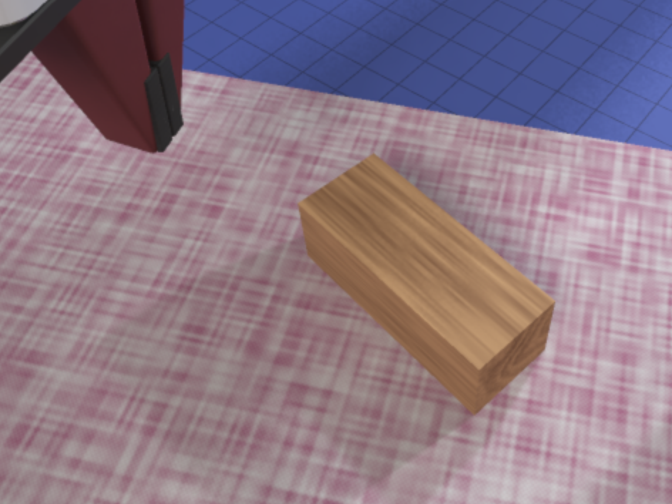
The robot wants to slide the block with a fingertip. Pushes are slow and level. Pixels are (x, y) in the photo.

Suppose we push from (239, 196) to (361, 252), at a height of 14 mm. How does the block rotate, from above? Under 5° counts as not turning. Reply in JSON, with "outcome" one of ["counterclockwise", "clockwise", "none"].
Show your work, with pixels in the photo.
In the photo, it goes mostly right.
The center of mass is at (421, 276).
The push's line passes through the center of mass.
Pushing right, through the center of mass, slides it with almost no turn.
Answer: {"outcome": "none"}
